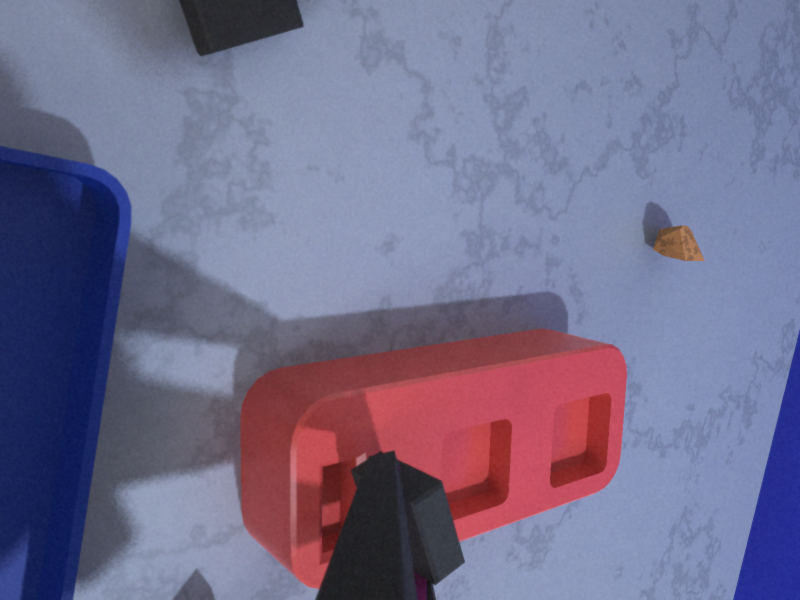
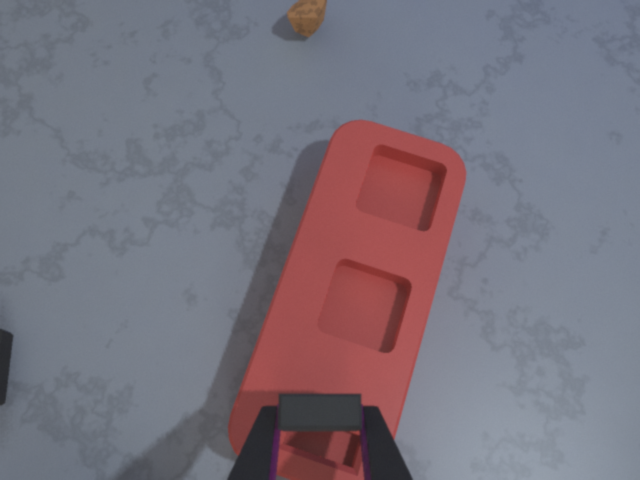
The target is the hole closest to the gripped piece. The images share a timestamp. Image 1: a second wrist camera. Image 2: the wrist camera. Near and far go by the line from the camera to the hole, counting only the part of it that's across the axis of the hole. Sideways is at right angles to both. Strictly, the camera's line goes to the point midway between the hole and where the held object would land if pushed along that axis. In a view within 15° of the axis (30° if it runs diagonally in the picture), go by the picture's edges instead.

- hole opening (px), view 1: (342, 508)
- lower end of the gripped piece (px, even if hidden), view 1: (375, 497)
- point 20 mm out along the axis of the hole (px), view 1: (388, 539)
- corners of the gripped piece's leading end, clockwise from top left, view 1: (352, 470), (376, 454), (398, 523), (375, 539)
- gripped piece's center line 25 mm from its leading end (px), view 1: (437, 532)
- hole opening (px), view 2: (323, 439)
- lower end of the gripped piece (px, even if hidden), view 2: (320, 415)
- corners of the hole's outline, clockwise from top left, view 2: (293, 411), (363, 436), (353, 468), (282, 443)
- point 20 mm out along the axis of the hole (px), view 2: (326, 439)
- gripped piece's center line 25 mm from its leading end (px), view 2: (320, 411)
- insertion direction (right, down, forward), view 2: [-0.04, 0.31, 0.95]
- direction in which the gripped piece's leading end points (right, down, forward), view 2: [0.00, 0.32, 0.95]
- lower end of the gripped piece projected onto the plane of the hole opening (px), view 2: (319, 416)
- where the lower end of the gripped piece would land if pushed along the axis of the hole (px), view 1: (364, 489)

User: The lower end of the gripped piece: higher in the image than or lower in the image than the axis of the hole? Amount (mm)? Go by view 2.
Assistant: higher, 7.2 mm

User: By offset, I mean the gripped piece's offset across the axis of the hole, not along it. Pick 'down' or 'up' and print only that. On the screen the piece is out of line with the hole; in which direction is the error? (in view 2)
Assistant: up

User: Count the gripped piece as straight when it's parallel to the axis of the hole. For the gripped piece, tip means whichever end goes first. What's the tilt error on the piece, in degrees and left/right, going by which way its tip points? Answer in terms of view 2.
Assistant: 2.5° right

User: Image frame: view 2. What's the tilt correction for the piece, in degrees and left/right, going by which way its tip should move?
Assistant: 2.5° left

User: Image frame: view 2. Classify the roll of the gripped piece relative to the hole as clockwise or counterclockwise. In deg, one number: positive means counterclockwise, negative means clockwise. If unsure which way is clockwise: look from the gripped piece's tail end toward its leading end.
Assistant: 18.2

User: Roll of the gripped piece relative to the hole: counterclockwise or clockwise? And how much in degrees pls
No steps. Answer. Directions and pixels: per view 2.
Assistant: counterclockwise, 18.2 degrees

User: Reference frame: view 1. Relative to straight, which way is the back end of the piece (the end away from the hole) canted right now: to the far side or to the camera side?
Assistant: Camera side

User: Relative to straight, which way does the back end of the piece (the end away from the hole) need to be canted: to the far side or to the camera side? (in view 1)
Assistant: Far side
